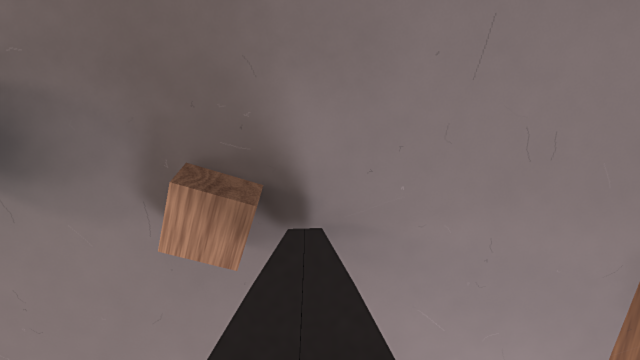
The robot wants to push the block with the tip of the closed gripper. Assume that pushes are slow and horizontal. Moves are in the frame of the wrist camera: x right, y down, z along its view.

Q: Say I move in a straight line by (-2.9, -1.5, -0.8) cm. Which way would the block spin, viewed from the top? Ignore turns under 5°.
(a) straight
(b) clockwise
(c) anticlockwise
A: c

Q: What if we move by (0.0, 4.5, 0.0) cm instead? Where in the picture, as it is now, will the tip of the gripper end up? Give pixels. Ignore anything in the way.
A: (305, 343)
